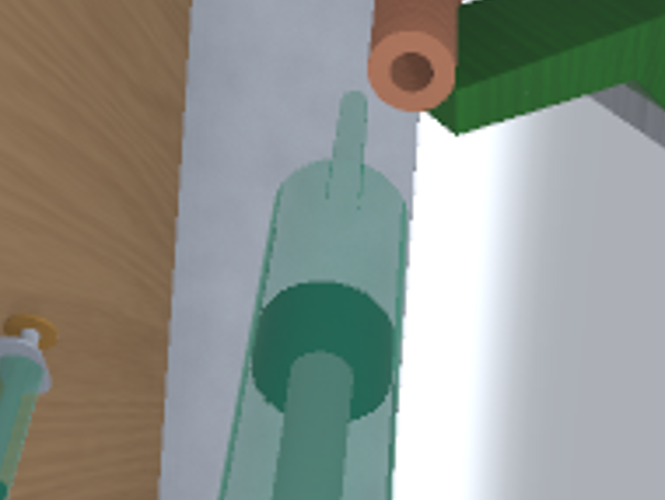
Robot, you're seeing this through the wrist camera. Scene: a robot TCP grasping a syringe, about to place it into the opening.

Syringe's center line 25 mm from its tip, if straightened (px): (340, 218)
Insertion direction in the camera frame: [-0.02, -0.73, 0.69]
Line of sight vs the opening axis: 29°
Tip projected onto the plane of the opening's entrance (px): (354, 101)

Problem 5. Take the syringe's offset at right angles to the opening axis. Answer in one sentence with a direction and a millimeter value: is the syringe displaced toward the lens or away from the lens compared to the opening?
It is displaced 5.0 mm away from the lens.
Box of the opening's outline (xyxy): [389, 52, 433, 92]
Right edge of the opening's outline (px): (433, 75)
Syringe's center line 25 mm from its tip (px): (340, 218)
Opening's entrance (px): (411, 72)
